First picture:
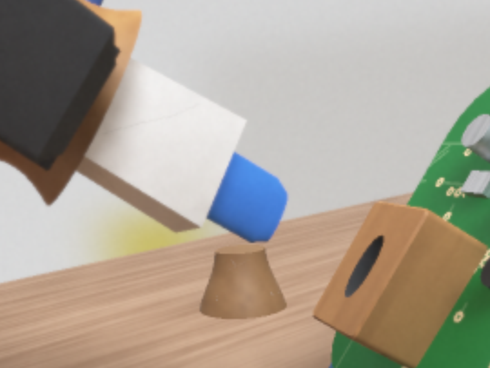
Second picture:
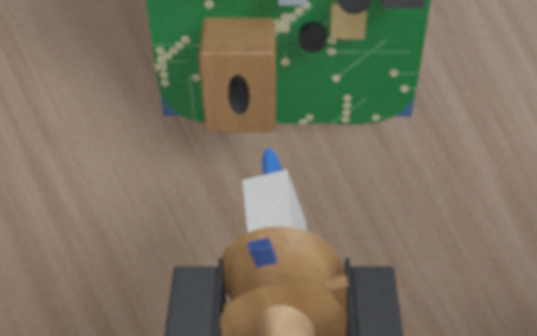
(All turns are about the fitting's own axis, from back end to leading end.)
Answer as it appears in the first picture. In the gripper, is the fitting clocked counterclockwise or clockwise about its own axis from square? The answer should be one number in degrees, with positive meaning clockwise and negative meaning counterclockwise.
-15

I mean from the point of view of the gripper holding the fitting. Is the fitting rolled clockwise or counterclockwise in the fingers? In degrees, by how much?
Counterclockwise, 15 deg

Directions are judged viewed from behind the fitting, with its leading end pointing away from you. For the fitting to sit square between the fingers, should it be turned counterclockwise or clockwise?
Clockwise
